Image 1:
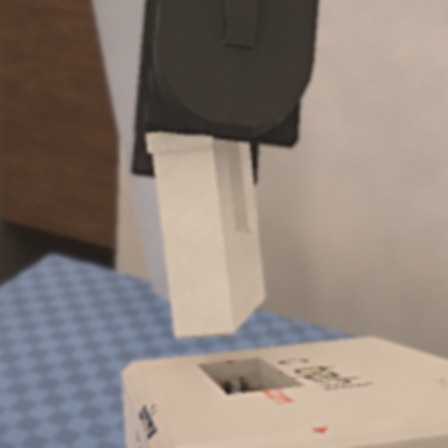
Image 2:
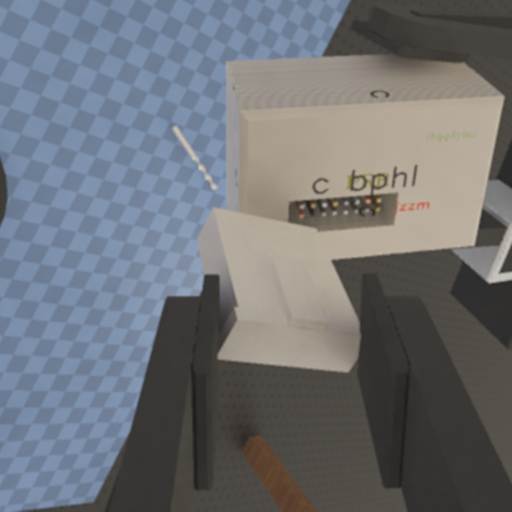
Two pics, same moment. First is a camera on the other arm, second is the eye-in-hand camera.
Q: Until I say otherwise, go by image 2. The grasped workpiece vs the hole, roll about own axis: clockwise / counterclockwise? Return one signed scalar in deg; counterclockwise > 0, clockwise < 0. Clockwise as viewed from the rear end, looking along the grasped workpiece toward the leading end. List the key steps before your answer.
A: Across its leading end, its midline runs from (204, 221) to (307, 242)
Matched to the hole, that would run from (200, 240) to (313, 224)
So it's rolled about 23° clockwise
So: -23

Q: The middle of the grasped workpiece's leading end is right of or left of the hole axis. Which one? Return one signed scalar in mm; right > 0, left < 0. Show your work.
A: Leading end at (257, 232), hole at (343, 213)
Gap along the axis ≈ 4.1 mm
Pushed straight in, it lands at (254, 216)
Its miss has a component of 85.1 px left
Scale that way ≈ 5.81 px/mm
Offset = 85.1 / 5.81 = 14.6 mm
So: -14.6

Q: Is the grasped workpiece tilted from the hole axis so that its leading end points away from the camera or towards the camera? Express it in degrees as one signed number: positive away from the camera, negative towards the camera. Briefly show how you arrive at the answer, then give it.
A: If it were straight, the grasped workpiece would be seen about 40° from end-on
It's seen about 45° from end-on
Its rear end leans 45 - 40 = 5° away from the camera, so its leading end points towards the camera
So: -5

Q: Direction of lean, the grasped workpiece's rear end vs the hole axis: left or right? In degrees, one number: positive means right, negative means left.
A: 3

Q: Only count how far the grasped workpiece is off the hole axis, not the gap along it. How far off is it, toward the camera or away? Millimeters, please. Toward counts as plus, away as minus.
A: +5.8 mm

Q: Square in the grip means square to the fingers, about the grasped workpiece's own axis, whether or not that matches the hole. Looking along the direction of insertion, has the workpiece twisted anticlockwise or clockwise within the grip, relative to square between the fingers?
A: clockwise

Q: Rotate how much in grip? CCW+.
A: +25°

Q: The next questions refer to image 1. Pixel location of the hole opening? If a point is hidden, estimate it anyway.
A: (245, 374)

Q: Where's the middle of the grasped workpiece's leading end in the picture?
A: (224, 318)

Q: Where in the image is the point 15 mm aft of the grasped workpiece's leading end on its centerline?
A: (209, 190)

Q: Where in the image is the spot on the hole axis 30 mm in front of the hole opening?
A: (224, 73)

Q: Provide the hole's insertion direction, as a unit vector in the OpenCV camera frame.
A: [0.07, 1.00, -0.04]

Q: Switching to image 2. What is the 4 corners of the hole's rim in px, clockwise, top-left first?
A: (288, 201), (398, 192), (394, 225), (287, 234)

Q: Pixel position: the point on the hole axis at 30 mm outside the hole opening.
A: (408, 357)

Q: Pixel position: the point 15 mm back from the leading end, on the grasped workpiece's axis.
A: (282, 304)

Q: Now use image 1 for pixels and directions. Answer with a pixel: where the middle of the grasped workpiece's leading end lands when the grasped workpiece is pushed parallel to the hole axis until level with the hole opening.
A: (226, 353)

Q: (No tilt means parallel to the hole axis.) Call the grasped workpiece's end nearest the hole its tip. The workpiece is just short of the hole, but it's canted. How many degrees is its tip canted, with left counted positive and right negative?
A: -3°

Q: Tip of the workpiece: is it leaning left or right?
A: Right.
